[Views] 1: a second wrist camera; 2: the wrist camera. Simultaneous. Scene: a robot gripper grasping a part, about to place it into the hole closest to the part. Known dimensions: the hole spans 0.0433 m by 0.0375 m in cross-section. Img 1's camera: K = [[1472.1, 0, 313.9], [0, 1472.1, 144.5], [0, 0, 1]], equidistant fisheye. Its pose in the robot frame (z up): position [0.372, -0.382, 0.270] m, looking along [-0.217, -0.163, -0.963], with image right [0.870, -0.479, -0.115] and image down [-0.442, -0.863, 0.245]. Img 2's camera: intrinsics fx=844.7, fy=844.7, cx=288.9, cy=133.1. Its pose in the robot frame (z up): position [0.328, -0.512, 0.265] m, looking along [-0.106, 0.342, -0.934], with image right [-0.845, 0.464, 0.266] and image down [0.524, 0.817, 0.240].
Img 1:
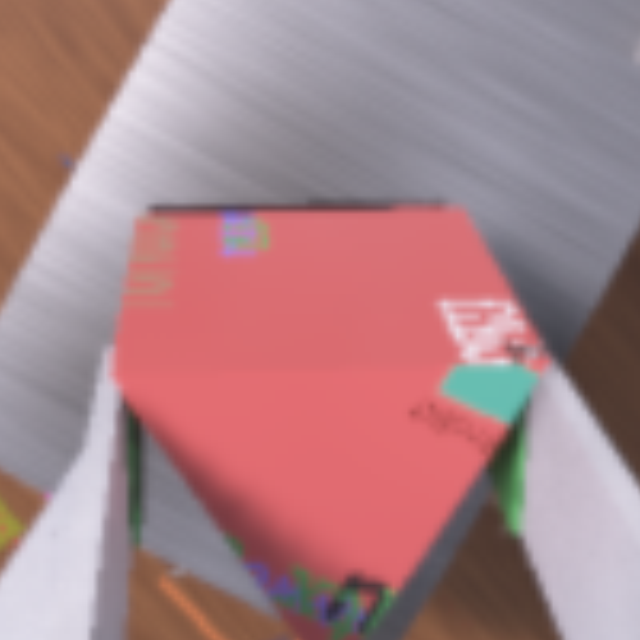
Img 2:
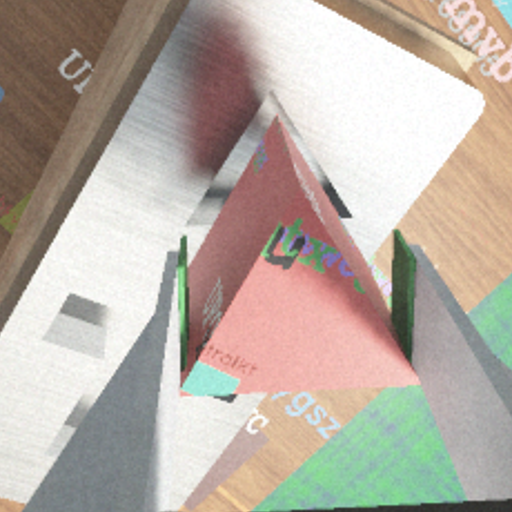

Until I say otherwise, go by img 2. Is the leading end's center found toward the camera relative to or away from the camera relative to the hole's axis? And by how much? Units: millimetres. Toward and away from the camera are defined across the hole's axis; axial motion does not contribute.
0 mm

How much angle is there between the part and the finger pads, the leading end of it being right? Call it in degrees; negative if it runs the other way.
-1

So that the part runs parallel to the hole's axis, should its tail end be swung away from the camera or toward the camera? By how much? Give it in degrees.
away, 15°

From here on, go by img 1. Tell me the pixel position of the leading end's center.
(301, 300)

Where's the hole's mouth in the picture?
(299, 289)

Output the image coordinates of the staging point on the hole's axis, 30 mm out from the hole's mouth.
(303, 311)

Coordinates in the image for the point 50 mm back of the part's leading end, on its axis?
(330, 469)

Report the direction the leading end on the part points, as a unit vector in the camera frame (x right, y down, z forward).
[-0.07, -0.24, 0.97]

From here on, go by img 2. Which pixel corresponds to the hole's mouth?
(270, 180)

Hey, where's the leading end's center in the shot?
(277, 217)

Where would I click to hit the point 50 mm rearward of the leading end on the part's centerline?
(298, 317)

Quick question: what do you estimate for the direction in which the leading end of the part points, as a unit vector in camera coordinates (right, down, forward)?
[-0.09, -0.25, 0.96]

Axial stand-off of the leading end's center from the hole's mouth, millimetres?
16 mm

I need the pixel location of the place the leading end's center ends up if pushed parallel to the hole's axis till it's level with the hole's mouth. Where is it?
(270, 180)

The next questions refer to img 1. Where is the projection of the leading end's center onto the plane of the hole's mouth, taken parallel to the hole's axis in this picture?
(299, 290)

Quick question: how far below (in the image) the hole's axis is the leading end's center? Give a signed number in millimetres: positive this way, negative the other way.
0

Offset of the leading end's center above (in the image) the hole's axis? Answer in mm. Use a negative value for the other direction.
0
